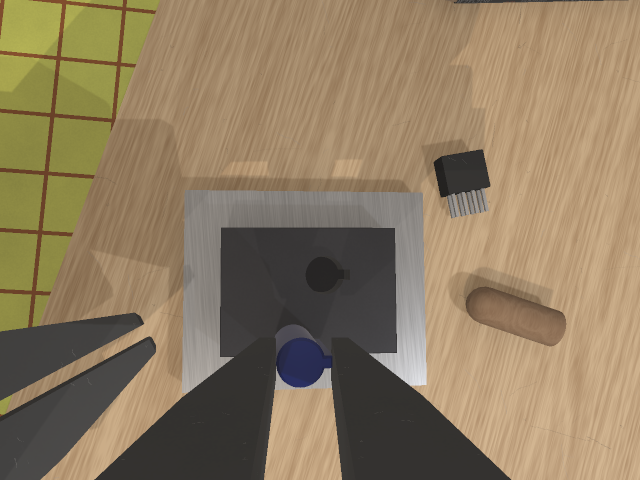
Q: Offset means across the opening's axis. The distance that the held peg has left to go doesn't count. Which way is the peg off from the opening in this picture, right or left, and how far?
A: Left, 13.5 mm

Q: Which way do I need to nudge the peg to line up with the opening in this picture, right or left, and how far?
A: Right, 13.5 mm

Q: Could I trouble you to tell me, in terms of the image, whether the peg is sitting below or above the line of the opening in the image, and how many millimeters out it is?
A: Below, 27.7 mm

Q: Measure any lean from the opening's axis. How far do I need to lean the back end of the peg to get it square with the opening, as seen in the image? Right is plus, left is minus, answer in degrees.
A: -3°
